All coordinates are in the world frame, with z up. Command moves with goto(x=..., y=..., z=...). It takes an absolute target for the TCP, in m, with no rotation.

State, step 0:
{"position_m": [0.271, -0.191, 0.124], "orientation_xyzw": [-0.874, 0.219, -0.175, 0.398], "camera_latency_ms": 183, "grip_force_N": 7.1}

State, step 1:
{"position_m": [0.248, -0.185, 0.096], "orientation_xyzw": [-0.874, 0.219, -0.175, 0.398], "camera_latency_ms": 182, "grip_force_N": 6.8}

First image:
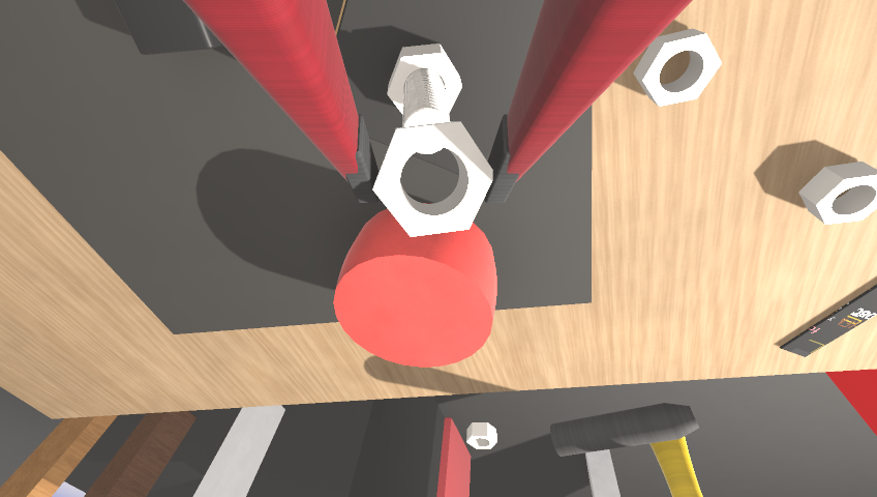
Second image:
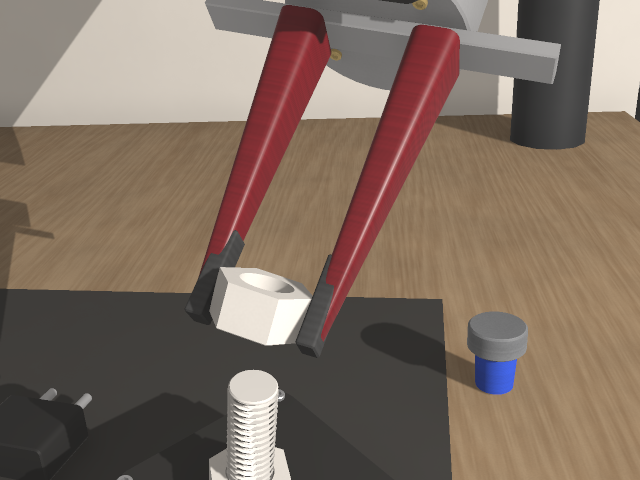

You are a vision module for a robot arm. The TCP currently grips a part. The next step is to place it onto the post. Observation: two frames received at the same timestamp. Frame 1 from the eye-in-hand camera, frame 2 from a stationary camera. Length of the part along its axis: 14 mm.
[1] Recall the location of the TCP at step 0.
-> [0.271, -0.191, 0.124]
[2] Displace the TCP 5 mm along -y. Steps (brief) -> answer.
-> Now at [0.248, -0.185, 0.096]
Move by [0.000, -0.005, 0.000]
x: 0.248 + 0.000 = 0.248
y: -0.185 - 0.005 = -0.190
z: 0.096 + 0.000 = 0.096
Answer: goto(x=0.248, y=-0.190, z=0.096)
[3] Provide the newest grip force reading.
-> 6.8 N
